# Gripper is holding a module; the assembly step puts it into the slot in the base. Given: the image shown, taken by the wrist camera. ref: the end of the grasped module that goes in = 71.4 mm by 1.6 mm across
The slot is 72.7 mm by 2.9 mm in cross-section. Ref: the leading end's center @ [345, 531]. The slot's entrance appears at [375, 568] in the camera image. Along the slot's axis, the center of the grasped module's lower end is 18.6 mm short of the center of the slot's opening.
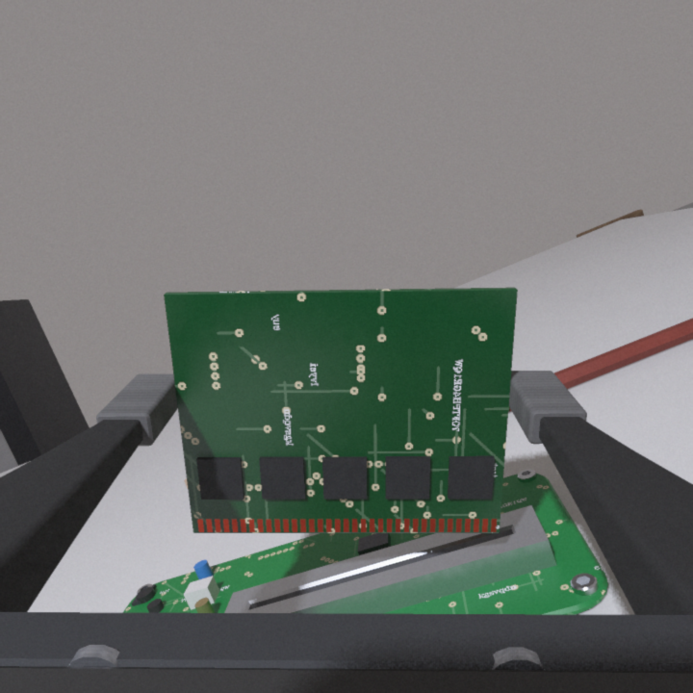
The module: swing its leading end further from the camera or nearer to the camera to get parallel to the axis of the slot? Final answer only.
Nearer
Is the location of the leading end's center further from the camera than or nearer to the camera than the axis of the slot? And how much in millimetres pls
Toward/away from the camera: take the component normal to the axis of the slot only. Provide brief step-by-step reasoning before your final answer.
Leading end at [345, 531], slot at [375, 568]
Gap along the axis ≈ 18.6 mm
Pushed straight in, it lands at [372, 598]
Its miss has a component of 26.0 px nearer to the camera
Scale that way ≈ 2.23 px/mm
Offset = 26.0 / 2.23 = 11.7 mm
So: 11.7 mm nearer
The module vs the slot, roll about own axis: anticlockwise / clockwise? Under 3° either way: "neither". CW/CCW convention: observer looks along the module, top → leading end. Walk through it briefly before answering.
Across its leading end, its midline runs from [200, 531] to [492, 531]
Matched to the slot, that would run from [201, 529] to [492, 533]
So it's rolled about 2° anticlockwise
So: neither
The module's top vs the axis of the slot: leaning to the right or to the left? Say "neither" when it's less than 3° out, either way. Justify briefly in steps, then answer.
Leading end at [345, 531]
50 mm back along its center line: [339, 327]
If it were straight, that would be at [265, 334]
The difference has a component of 69.3 px to the right
At about 4.69 px/mm, that's 69.3 / 4.69 = 14.8 mm
Its top leans asin(14.8 / 50) = 17° that way, so its leading end points to the left
So: Right
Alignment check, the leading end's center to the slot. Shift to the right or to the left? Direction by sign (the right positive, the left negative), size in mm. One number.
+3.6
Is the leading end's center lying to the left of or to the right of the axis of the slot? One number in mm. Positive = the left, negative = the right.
+3.6
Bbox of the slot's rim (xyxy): [247, 526, 512, 608]
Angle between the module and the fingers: 90°
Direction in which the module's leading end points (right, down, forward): [0.02, 0.95, 0.32]
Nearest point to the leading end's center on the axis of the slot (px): [350, 506]
